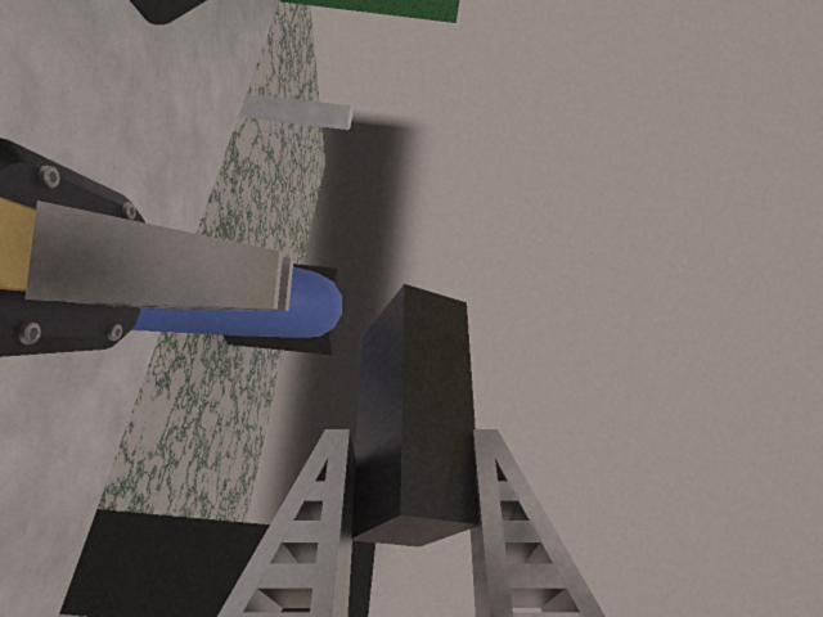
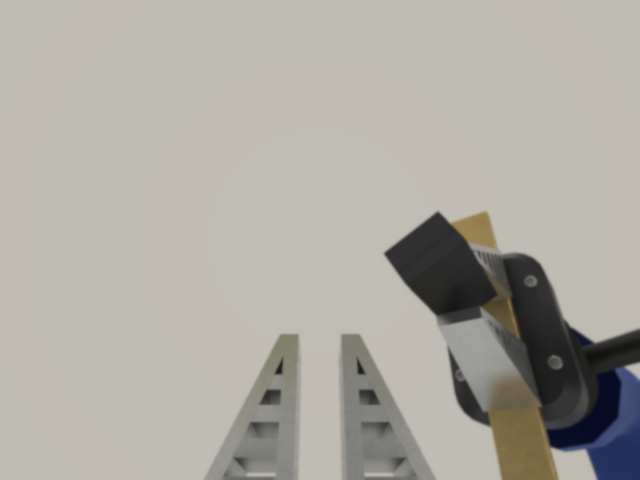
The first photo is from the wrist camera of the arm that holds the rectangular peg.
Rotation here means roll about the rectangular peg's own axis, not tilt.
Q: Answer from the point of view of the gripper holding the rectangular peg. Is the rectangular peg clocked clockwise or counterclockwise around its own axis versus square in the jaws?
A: Clockwise
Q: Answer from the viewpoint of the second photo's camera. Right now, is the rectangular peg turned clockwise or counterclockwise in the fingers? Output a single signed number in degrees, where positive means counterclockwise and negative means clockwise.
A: +26.3
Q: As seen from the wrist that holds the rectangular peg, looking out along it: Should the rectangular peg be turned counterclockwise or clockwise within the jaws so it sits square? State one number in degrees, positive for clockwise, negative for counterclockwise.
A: -26.3
